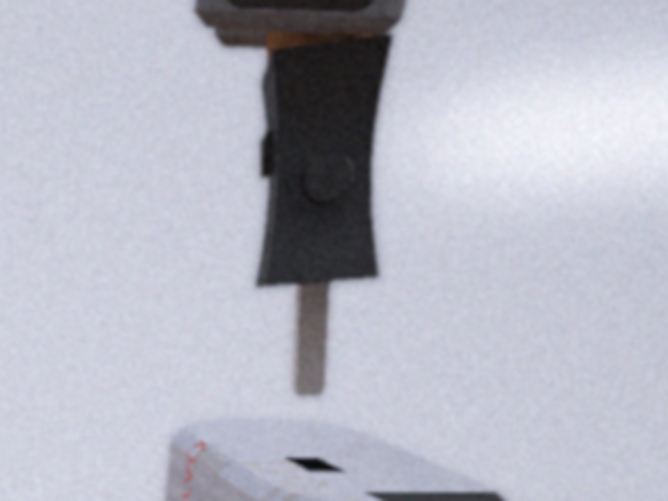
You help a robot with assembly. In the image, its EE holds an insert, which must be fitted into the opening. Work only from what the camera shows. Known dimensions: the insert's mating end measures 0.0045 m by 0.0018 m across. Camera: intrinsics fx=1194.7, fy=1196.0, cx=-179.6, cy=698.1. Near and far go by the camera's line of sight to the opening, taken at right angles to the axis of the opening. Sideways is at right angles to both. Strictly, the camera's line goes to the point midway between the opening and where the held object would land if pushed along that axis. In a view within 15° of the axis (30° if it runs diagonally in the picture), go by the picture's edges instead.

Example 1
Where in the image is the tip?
(307, 394)
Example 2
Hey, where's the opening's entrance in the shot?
(314, 464)
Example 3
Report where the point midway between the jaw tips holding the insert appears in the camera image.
(294, 38)
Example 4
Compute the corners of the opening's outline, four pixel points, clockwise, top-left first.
(282, 457), (318, 457), (348, 472), (310, 472)
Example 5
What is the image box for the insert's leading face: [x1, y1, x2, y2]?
[292, 391, 322, 397]
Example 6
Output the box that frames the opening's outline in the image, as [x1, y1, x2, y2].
[282, 457, 348, 472]
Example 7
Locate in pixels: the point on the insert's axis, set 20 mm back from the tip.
(321, 73)
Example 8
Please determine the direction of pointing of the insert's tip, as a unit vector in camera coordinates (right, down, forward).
[0.08, 0.95, 0.30]
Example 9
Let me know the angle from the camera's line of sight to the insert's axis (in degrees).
85 degrees
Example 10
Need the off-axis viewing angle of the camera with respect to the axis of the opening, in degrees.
79 degrees
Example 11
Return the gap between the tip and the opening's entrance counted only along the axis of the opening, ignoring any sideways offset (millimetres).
4.1 mm
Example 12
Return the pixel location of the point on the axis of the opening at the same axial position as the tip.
(324, 402)
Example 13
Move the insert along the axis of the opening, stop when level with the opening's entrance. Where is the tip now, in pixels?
(298, 453)
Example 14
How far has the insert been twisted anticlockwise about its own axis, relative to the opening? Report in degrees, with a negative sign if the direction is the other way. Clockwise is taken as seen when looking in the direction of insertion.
-16
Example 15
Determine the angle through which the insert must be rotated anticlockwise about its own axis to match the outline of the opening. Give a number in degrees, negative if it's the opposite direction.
16
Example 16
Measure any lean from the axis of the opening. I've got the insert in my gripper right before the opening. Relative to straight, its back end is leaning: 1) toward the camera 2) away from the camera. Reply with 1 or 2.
2
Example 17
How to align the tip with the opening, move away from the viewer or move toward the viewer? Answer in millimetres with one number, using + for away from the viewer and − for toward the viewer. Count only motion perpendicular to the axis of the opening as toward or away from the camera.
-3.6
